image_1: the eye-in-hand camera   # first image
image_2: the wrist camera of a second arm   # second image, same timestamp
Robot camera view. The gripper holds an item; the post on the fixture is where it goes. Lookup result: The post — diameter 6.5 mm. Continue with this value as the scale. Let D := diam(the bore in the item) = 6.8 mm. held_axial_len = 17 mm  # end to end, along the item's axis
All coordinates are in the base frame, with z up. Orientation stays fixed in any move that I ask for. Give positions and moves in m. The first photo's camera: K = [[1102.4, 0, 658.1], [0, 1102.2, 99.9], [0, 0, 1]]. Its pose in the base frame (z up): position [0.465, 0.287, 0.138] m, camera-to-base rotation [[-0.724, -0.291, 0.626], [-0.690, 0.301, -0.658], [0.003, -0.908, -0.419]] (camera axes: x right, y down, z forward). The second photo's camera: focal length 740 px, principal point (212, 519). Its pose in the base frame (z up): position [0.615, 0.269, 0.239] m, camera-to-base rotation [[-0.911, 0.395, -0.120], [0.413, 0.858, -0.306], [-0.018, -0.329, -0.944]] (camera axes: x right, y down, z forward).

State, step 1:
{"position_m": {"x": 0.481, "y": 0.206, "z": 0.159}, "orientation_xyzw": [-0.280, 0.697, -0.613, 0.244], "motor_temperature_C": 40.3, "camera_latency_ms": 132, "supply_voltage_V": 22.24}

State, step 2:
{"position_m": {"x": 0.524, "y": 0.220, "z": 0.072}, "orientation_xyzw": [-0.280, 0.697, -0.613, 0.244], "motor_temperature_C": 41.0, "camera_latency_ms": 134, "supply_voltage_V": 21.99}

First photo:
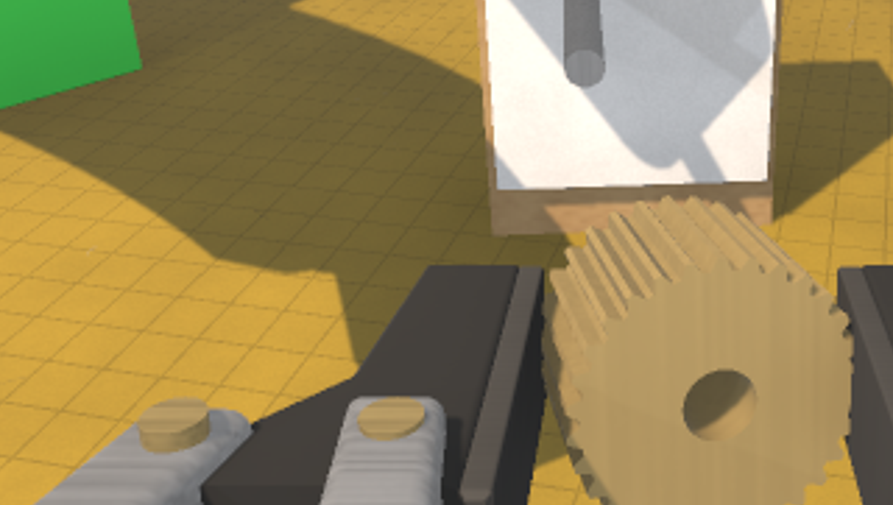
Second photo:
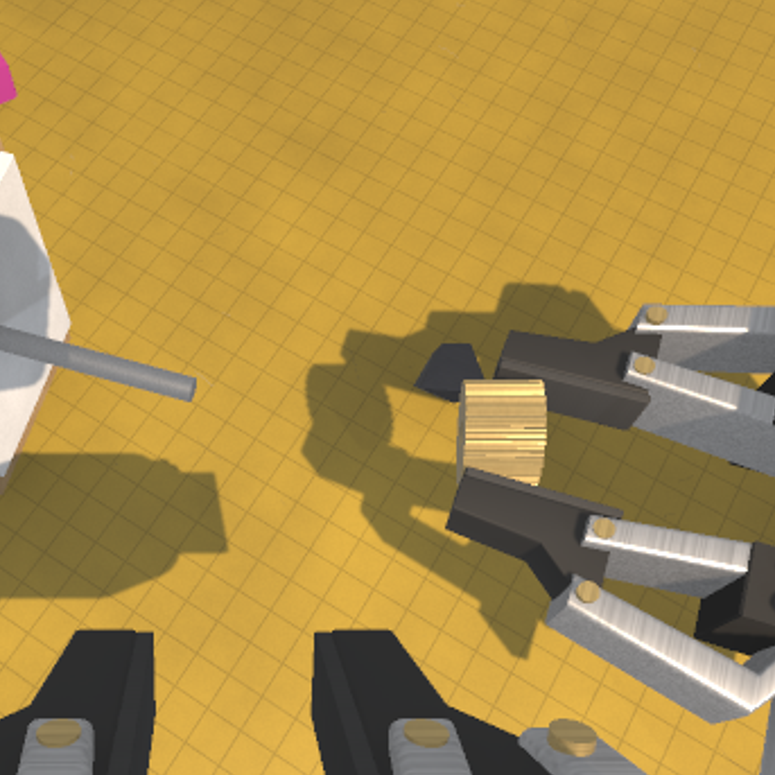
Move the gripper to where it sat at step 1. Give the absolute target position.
{"x": 0.481, "y": 0.206, "z": 0.159}
